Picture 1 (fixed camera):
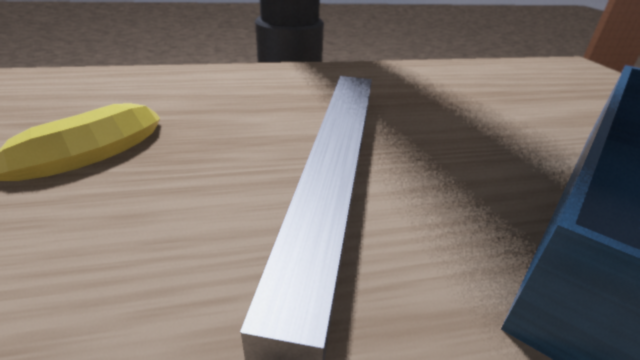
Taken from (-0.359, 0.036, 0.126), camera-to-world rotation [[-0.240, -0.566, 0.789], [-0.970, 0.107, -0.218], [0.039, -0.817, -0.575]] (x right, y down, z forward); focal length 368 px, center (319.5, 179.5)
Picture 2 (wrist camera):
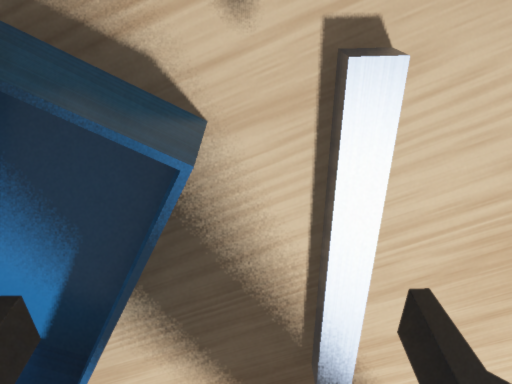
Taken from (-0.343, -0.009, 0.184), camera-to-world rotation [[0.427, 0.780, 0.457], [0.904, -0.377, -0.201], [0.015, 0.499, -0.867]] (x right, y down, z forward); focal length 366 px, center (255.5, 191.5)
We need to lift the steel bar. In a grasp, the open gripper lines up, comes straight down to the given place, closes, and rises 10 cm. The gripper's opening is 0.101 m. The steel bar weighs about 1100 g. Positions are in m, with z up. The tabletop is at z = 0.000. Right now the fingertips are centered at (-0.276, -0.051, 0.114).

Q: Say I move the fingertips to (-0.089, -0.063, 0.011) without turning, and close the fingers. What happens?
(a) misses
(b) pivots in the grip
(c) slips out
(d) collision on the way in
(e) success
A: b

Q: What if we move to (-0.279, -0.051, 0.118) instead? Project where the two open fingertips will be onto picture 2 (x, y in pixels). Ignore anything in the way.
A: (15, 324) and (407, 316)
